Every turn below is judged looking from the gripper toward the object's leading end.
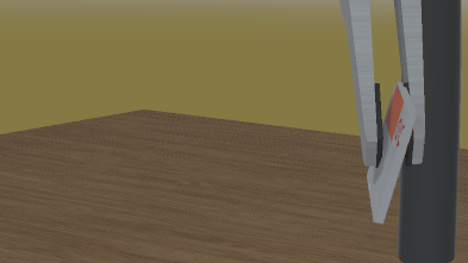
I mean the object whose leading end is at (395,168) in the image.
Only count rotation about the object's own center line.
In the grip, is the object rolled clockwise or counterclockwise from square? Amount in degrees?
17° counterclockwise
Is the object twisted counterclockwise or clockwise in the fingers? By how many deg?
17° counterclockwise
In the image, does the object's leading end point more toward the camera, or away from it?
toward
